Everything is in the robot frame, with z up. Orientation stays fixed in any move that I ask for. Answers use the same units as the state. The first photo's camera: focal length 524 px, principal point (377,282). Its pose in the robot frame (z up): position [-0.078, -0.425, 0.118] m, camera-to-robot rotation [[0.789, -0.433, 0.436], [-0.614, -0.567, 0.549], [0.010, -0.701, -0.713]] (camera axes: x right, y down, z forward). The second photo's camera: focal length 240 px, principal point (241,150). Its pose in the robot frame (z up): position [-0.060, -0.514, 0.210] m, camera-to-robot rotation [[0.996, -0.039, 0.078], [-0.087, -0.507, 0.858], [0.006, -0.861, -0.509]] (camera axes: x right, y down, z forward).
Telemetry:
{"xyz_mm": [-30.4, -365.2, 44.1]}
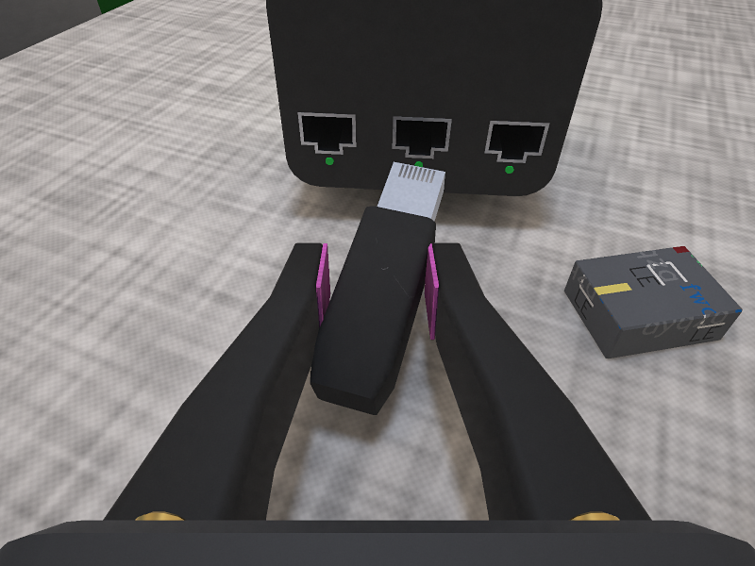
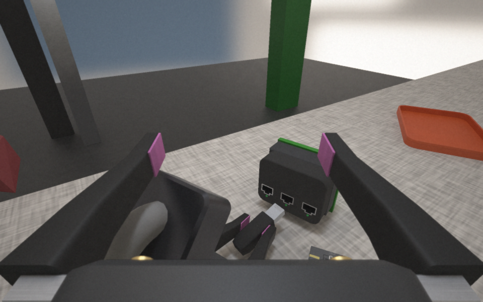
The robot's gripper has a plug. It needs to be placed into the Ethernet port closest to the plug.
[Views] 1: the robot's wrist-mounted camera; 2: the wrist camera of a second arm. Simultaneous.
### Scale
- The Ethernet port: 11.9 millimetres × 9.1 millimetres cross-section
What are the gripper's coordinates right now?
[-30.4, -365.2, 44.1]
